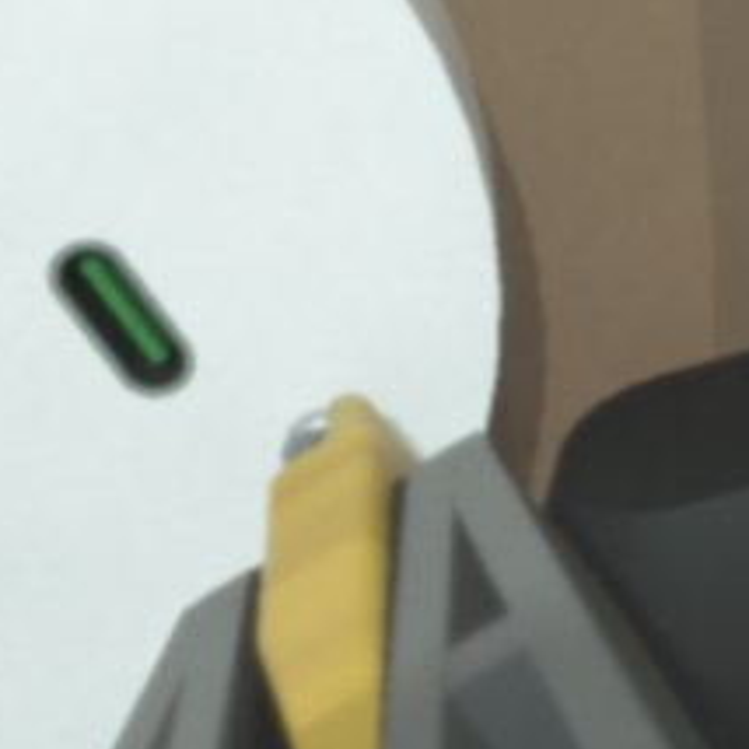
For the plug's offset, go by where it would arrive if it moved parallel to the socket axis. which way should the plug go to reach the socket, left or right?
left
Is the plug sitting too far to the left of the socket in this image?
No
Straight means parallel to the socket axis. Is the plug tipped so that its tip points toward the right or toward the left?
Its tip points toward the left.
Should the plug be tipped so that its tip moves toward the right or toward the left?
Its tip should move toward the right.
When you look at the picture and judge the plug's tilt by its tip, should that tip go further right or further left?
The tip should go further right.
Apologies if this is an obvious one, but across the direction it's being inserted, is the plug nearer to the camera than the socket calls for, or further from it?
further
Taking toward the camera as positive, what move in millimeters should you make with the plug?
4 mm
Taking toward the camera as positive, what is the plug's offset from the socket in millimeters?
-4 mm
